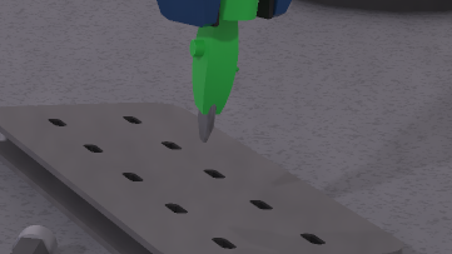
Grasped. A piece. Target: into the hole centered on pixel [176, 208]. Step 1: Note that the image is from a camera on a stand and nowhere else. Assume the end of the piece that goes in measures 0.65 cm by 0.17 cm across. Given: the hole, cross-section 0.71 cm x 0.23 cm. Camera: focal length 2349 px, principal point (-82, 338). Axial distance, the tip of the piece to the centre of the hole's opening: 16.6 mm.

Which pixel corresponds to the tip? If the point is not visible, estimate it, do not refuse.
(202, 140)
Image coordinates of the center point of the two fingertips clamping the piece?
(223, 18)
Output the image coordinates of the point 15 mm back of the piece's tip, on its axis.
(213, 69)
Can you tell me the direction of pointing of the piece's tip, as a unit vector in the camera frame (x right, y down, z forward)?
[-0.08, 0.88, 0.47]
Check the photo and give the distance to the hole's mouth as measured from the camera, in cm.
48.4 cm
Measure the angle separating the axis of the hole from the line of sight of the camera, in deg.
75.1
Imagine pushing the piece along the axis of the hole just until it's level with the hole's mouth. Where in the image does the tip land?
(197, 220)
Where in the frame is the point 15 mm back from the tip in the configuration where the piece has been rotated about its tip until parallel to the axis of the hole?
(208, 65)
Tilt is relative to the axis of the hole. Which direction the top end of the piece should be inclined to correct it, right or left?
It should be inclined to the left.
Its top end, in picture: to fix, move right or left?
left
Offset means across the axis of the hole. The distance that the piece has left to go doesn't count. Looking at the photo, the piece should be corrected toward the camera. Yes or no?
No
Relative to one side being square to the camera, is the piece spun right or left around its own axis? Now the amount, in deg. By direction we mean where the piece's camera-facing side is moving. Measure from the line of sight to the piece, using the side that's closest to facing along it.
21.2 deg right
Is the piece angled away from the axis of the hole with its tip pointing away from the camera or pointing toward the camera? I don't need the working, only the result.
away
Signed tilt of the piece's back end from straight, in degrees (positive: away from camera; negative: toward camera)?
-9.5°
